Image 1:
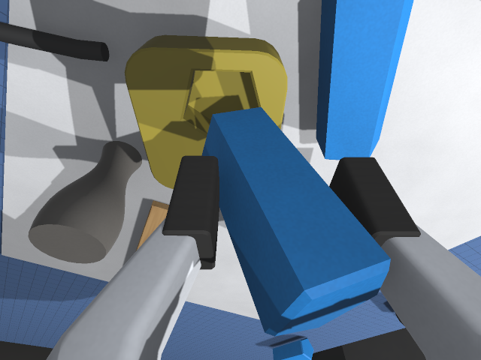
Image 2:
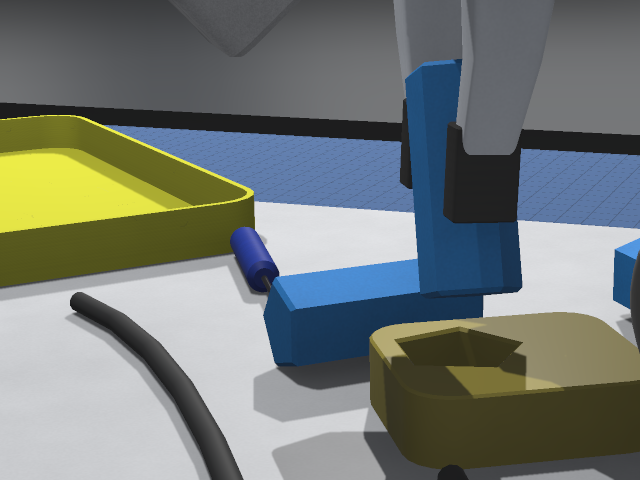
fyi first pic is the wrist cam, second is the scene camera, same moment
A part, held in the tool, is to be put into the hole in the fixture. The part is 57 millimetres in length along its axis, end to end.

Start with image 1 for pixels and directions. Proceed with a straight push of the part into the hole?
Not yet. Swing the part's back end 19° left, pivoting on its tip. Shift the part 5.6 mm left and 4.6 mm towards the camera. Then guide it straight in.
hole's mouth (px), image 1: (222, 108)
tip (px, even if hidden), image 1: (236, 138)
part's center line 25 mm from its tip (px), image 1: (264, 187)
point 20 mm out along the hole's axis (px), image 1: (218, 138)
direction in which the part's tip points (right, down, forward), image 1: [-0.32, -0.65, 0.68]
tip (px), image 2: (471, 295)
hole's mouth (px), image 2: (457, 347)
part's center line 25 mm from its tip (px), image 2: (463, 194)
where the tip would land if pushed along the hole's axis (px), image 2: (471, 339)
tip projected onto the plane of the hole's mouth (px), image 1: (236, 121)
